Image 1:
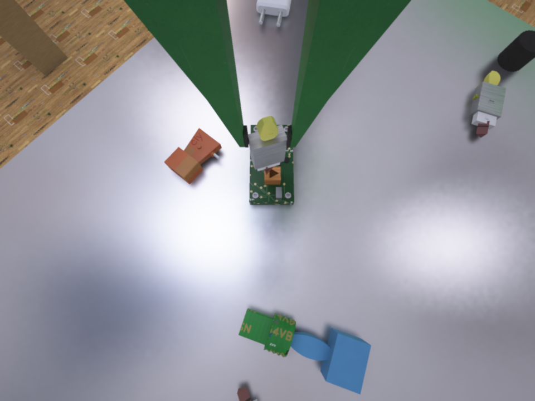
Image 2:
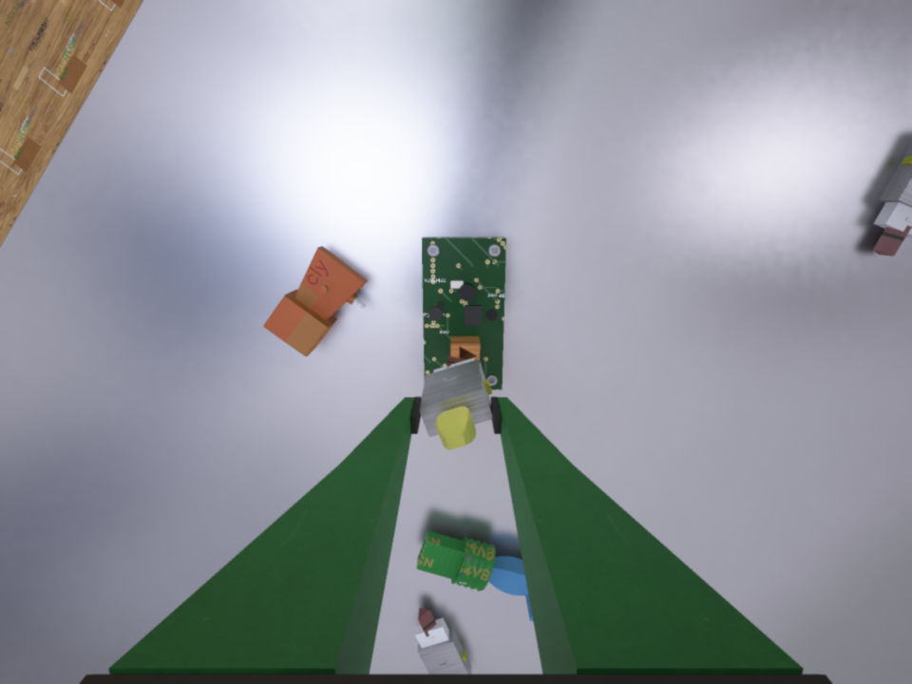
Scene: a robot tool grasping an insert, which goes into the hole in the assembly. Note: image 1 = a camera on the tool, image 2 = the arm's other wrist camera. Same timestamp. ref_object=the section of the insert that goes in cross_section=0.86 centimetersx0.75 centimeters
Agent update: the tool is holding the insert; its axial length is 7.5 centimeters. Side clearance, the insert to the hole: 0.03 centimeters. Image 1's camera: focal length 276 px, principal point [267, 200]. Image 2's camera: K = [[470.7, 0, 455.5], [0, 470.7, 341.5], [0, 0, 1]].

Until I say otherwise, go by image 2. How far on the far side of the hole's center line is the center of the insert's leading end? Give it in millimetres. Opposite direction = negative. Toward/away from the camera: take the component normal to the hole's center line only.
0.1
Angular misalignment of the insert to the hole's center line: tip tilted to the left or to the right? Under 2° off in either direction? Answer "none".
none
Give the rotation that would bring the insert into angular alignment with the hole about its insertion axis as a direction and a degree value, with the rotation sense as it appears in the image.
clockwise 18 deg
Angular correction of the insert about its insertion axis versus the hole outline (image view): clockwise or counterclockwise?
clockwise
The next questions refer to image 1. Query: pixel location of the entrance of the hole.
[272, 173]
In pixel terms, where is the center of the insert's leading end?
[267, 169]
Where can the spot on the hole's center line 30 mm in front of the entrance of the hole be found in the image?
[273, 159]
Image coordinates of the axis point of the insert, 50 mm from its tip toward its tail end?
[267, 141]
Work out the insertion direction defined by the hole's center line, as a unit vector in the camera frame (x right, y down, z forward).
[0.00, 0.25, 0.97]
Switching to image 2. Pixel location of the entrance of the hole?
[465, 355]
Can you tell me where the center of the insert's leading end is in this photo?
[456, 362]
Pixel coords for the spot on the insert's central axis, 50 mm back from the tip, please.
[456, 407]
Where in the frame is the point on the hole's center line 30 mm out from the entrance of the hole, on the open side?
[466, 377]
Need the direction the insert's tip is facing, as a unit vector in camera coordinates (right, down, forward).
[0.00, -0.27, 0.96]
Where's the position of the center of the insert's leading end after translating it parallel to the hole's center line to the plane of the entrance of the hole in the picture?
[456, 356]
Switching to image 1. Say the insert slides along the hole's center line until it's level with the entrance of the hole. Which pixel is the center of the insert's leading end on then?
[267, 173]
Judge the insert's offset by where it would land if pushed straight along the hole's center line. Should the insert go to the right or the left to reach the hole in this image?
The right
